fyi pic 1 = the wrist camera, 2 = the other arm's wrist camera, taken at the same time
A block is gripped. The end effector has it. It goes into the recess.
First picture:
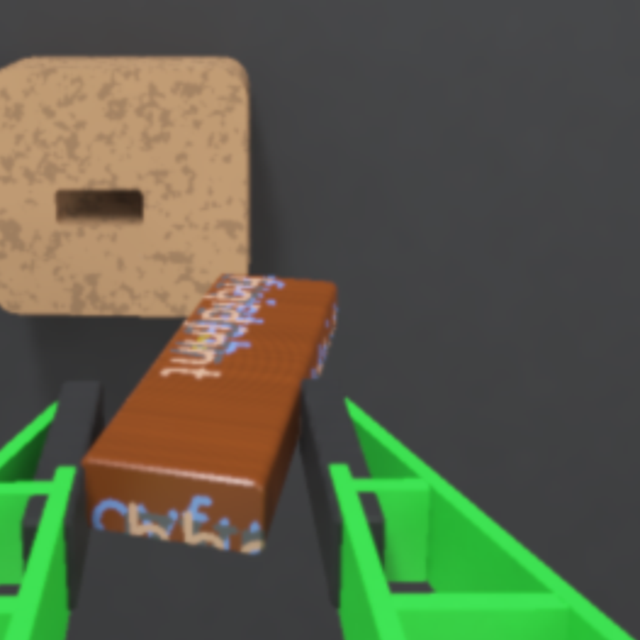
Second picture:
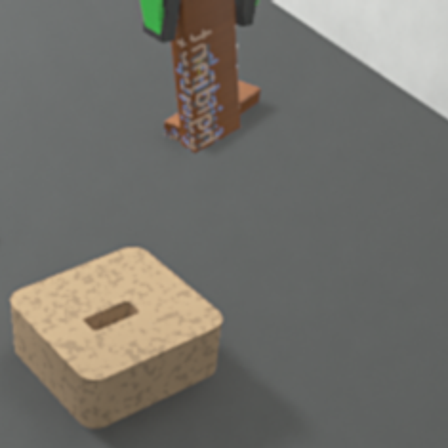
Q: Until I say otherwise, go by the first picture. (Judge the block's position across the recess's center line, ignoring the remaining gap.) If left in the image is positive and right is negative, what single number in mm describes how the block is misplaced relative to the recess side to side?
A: -37.9 mm
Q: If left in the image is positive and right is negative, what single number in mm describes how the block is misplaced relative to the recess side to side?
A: -37.9 mm
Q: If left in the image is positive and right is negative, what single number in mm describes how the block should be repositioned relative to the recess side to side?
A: +37.9 mm
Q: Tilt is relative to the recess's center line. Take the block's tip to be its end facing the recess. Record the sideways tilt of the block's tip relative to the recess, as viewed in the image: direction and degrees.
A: Right, 11°
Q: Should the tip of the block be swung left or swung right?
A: It should be swung left.
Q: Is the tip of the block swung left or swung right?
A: It's swung right.
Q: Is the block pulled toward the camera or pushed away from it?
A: pulled
